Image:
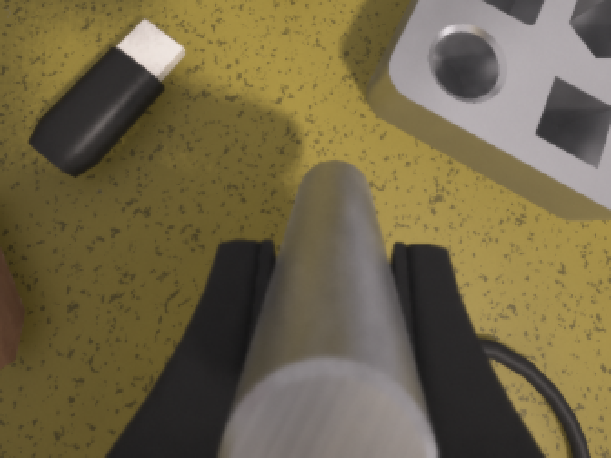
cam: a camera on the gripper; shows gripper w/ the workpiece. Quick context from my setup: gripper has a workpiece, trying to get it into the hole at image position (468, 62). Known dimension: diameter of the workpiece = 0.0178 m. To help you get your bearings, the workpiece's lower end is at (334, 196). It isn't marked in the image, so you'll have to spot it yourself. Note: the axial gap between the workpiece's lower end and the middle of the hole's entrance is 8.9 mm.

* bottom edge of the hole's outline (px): (471, 97)
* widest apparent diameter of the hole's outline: 72 px
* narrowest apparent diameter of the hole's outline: 62 px
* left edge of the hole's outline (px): (434, 60)
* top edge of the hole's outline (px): (465, 29)
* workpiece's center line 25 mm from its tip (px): (333, 232)
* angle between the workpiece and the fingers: 45 deg
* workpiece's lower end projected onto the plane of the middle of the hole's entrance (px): (329, 198)
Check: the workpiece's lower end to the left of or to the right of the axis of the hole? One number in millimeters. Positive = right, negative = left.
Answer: -41
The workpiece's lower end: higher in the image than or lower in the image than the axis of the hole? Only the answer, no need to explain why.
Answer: lower
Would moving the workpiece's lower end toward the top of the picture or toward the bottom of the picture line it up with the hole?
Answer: up
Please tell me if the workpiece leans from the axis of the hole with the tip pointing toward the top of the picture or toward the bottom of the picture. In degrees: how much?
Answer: 17 deg up
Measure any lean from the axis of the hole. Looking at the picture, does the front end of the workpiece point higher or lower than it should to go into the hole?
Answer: higher
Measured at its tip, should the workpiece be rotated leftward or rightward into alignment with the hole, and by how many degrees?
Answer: Leftward, 9°
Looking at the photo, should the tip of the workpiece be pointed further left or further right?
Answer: It should be pointed further left.
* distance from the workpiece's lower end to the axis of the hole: 56 mm
